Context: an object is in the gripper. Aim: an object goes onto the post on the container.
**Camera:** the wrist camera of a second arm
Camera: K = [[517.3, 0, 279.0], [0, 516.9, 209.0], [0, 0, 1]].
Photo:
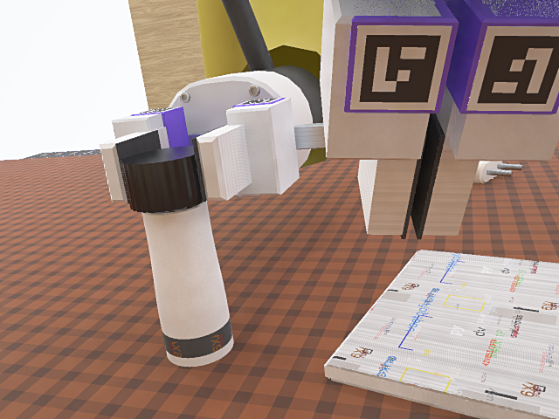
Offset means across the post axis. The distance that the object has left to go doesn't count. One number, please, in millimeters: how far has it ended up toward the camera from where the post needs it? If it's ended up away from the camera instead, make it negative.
+5.1 mm
